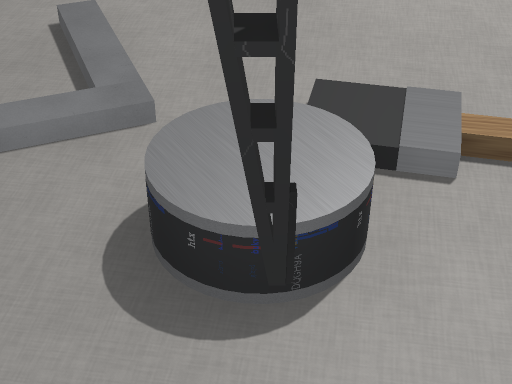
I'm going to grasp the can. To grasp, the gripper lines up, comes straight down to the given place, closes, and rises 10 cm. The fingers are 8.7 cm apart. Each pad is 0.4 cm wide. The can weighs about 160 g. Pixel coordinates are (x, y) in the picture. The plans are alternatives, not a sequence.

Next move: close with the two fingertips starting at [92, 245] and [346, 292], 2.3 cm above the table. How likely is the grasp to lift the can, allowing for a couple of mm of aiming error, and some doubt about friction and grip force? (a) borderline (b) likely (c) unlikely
c

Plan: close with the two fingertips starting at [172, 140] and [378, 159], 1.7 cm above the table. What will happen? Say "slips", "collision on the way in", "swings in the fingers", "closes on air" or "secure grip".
slips

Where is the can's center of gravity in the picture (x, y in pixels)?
[259, 192]

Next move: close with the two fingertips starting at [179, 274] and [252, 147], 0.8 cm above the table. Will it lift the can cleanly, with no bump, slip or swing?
Yes.
